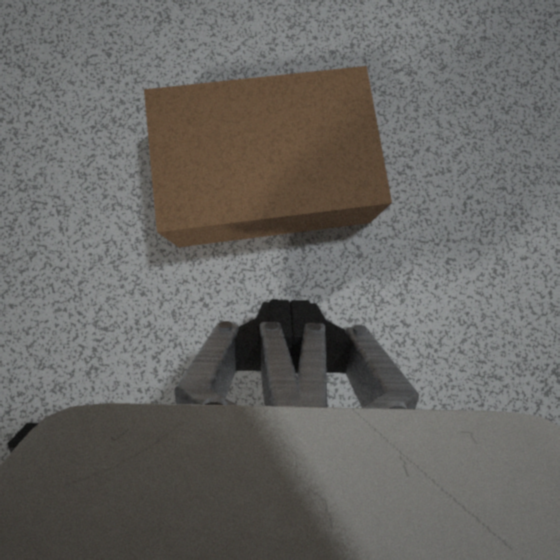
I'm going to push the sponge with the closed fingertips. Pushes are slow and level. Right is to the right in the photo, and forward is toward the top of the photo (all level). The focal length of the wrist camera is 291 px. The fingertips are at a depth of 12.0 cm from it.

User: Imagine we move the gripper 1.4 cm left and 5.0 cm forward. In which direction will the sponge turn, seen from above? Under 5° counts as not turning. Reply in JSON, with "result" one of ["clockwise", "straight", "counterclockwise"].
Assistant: {"result": "clockwise"}
